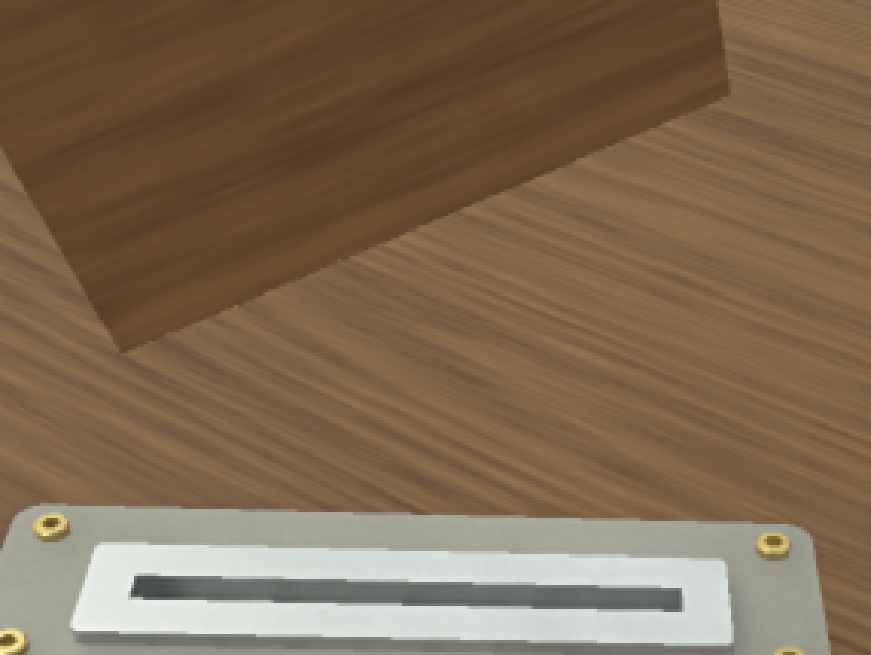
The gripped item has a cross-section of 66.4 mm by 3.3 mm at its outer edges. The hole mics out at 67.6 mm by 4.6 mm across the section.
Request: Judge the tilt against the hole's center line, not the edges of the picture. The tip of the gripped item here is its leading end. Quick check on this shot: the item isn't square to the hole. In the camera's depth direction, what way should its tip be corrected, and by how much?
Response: Toward the camera, 7°
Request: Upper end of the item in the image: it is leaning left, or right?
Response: left
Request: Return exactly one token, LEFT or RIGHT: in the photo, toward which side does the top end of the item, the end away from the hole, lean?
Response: LEFT
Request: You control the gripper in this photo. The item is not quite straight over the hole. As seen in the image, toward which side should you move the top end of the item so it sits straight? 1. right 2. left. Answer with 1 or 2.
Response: 1
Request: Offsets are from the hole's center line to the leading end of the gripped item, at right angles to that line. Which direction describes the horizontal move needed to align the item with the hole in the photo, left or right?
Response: Left
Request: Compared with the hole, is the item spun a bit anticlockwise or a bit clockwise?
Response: anticlockwise
